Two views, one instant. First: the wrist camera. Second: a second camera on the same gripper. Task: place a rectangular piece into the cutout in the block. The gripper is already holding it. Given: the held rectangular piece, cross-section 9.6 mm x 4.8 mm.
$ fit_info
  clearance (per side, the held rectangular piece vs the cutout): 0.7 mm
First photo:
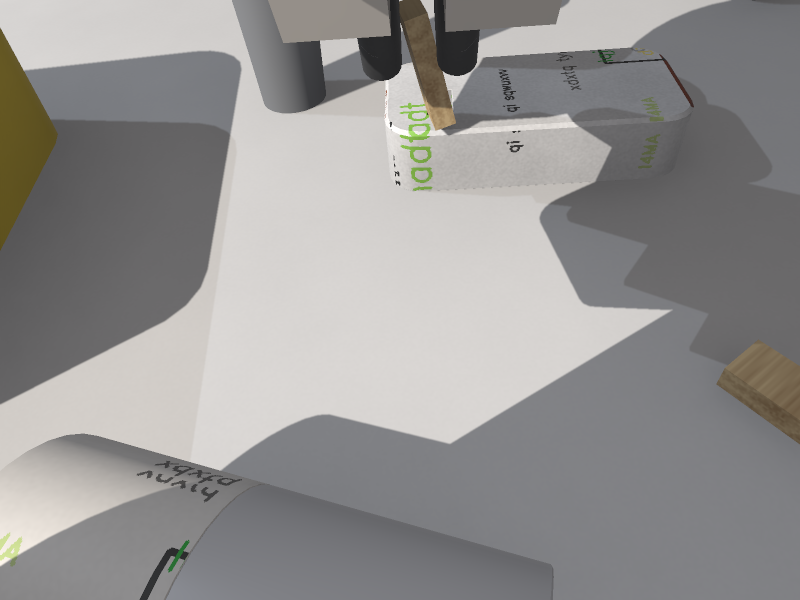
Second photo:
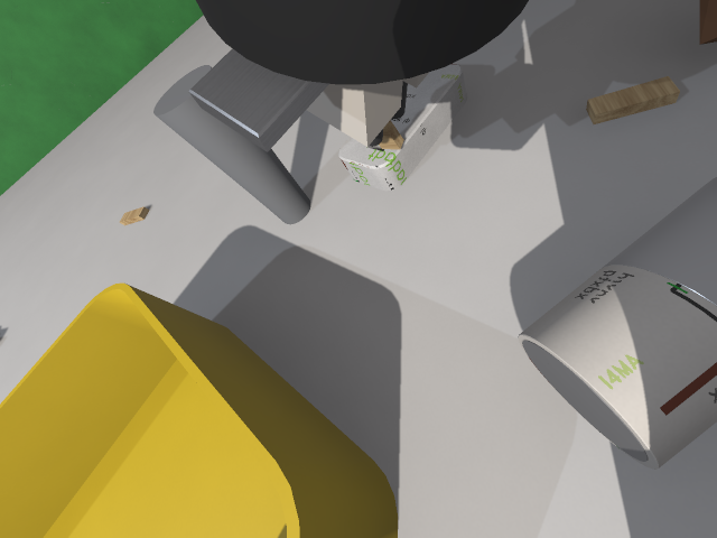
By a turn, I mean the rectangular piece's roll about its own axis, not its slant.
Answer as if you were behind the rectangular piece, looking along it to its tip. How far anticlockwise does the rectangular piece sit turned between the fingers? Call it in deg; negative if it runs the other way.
11
